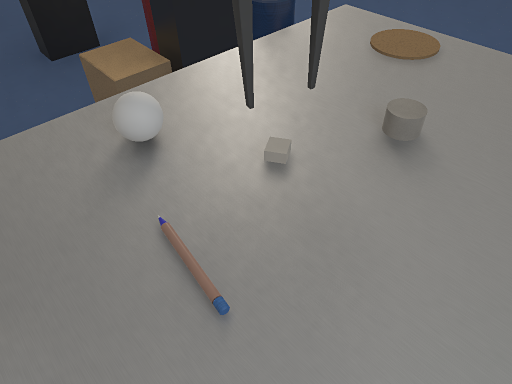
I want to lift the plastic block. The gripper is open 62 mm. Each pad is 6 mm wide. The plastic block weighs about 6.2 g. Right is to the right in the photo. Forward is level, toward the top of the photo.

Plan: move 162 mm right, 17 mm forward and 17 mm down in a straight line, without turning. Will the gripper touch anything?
No
